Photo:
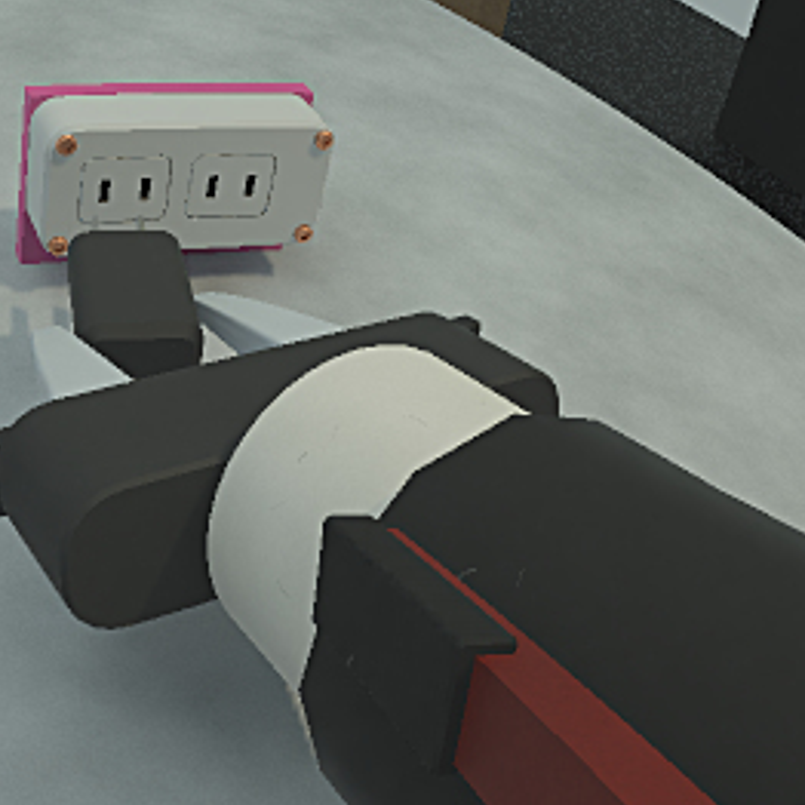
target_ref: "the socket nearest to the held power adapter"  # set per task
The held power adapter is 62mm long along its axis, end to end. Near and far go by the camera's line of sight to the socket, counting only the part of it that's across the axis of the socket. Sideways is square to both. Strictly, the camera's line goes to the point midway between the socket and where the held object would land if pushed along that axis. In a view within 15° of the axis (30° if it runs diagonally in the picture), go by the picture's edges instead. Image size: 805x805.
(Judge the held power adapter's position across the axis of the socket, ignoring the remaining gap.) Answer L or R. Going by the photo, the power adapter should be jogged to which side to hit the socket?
R
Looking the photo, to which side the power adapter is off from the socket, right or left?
Left
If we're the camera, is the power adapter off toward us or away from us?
toward us
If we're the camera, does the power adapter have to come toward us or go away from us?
away from us
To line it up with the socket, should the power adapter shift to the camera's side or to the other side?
the other side
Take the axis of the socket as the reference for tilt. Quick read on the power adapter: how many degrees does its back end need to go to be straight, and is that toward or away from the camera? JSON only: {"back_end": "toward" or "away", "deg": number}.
{"back_end": "away", "deg": 5}
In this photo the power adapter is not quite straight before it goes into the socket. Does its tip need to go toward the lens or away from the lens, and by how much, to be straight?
Toward the lens, 5°
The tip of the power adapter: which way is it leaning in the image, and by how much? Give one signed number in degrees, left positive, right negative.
-9°
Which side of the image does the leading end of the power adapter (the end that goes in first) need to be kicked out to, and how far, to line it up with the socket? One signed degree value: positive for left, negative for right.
9°
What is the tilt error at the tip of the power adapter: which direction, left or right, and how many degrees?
Right, 9°
